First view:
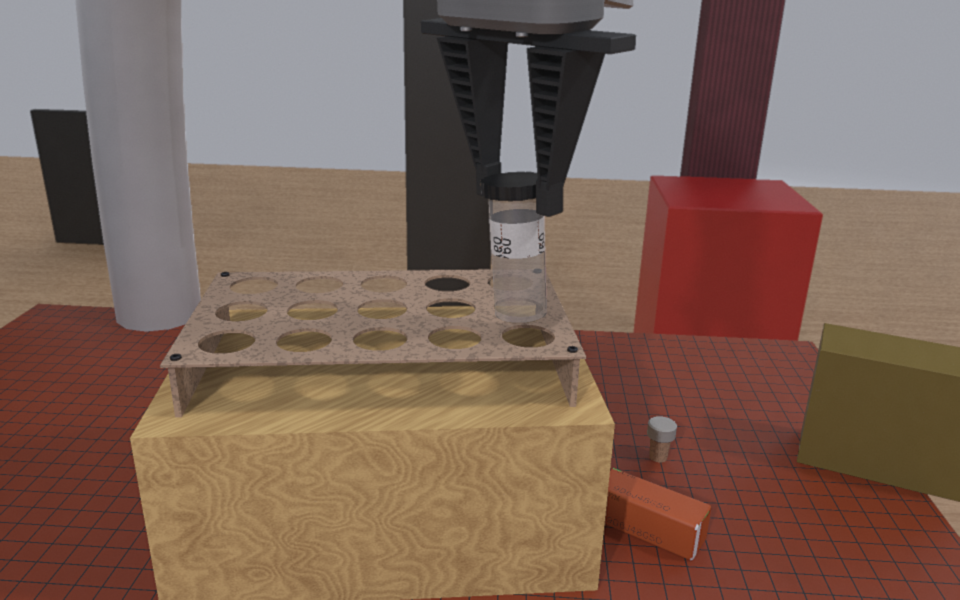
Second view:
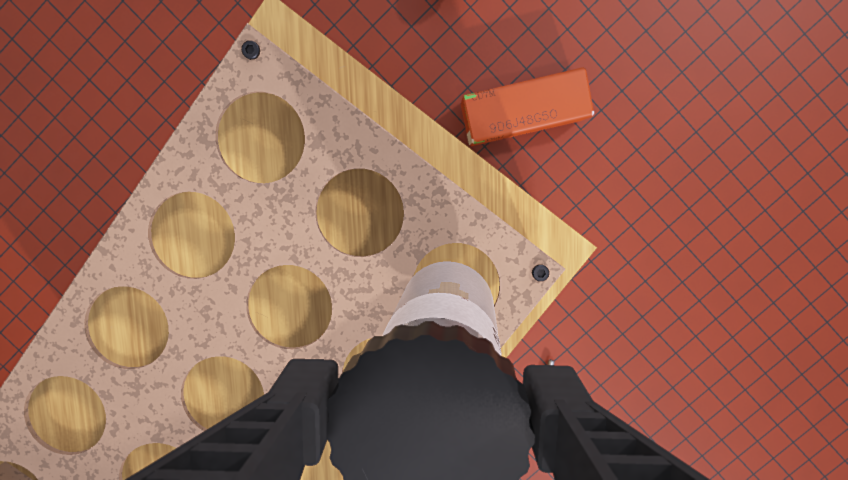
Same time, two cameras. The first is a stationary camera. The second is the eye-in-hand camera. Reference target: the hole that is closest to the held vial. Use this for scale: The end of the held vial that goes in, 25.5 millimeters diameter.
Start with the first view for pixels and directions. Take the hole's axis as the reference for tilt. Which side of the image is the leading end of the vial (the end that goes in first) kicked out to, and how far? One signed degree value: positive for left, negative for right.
-5°

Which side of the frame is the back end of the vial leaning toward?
Left

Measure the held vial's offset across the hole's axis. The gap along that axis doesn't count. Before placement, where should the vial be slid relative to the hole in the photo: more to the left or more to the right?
It should be slid more to the right.

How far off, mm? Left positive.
4.0 mm

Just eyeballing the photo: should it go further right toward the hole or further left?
It should go further right.
